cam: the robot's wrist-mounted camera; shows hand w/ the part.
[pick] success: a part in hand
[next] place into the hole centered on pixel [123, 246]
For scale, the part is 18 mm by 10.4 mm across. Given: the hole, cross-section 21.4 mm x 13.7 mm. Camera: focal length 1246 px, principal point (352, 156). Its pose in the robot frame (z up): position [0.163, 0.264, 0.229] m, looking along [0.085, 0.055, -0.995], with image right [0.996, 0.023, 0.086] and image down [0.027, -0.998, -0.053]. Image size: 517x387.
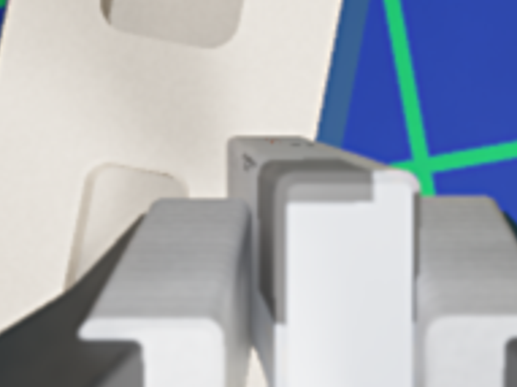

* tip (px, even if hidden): (266, 206)
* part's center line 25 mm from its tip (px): (286, 228)
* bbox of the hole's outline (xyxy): [56, 158, 188, 333]
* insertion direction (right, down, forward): [-0.09, 0.05, 0.99]
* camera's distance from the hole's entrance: 17.1 cm
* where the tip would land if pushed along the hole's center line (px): (265, 207)
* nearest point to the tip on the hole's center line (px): (113, 247)
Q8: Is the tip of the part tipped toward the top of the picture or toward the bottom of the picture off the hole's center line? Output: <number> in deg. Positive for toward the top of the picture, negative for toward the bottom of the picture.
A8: 6.1
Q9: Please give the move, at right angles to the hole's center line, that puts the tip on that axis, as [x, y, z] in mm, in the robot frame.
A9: [-19.0, -5.6, 0.0]
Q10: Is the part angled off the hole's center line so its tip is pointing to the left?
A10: yes
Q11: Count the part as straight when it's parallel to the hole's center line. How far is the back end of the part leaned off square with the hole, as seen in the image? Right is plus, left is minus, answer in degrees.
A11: 3.8°
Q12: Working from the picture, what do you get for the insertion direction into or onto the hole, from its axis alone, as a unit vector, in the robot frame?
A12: [0.00, 0.00, -1.00]
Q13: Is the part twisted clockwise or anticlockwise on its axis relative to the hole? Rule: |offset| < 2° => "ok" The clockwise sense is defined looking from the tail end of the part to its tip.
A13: anticlockwise
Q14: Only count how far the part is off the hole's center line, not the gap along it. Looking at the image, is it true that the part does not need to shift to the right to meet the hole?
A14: Yes
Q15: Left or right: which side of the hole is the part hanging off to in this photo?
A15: right
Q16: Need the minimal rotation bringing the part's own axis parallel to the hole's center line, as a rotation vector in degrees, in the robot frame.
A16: [-6, -4, 0]
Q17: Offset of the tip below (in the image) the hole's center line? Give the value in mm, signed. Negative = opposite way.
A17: -5.2
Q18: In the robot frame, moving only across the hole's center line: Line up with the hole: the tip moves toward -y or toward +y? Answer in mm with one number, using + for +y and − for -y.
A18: -5.6
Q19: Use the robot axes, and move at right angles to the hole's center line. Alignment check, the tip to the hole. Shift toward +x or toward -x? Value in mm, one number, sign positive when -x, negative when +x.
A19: 19.0
